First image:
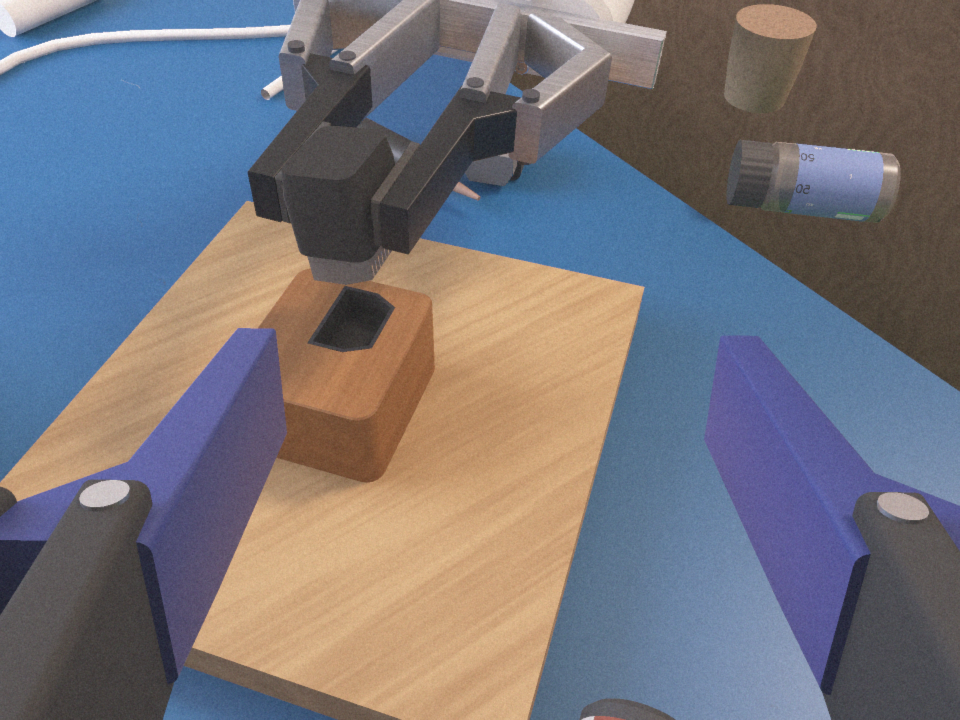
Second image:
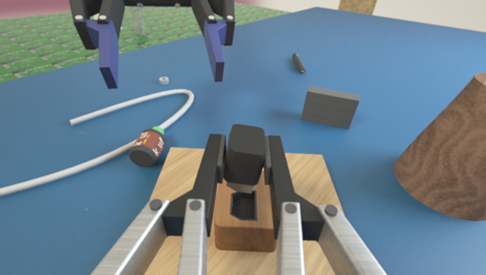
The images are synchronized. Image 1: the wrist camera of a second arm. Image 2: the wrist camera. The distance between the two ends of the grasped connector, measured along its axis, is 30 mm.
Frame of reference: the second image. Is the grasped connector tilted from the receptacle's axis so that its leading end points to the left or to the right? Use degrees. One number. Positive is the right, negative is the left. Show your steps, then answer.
Leading end at [239, 177]
20 mm back along its center line: [244, 152]
If it were straight, that would be at [240, 151]
The difference has a component of 4.2 px to the right
At about 1.86 px/mm, that's 4.2 / 1.86 = 2.3 mm
Its back end leans asin(2.3 / 20) = 7° that way, so its leading end points to the left
Answer: -7
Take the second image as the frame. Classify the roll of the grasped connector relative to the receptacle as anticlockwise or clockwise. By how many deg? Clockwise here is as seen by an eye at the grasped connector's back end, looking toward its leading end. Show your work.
Across its leading end, its midline runs from [227, 175] to [251, 179]
Matched to the receptacle, that would run from [227, 175] to [251, 179]
So it's rolled about 0°
Answer: 0 degrees
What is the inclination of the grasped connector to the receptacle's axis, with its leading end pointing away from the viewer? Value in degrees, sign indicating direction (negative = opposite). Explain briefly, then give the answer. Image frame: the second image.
If it were straight, the grasped connector would be seen about 44° from end-on
It's seen about 43° from end-on
Its back end leans 44 - 43 = 1° toward the viewer, so its leading end points away from the viewer
Answer: 1
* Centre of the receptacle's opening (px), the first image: [355, 320]
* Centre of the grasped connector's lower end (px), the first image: [358, 258]
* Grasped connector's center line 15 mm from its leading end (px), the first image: [347, 207]
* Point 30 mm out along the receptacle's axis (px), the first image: [343, 233]
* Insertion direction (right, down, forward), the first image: [-0.01, 0.68, 0.73]
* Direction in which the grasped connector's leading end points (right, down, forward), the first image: [0.08, 0.73, 0.68]
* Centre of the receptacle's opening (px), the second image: [243, 204]
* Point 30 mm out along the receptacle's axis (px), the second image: [246, 170]
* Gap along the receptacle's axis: 23.4 mm
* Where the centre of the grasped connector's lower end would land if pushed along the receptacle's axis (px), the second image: [237, 202]
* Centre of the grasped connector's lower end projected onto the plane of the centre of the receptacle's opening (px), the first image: [367, 325]
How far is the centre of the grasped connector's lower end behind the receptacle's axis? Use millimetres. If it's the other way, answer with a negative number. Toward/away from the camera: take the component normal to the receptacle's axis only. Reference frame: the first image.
-2.5
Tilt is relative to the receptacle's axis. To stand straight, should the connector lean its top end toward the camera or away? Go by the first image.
toward
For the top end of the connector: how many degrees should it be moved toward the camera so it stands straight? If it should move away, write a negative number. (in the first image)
+5°
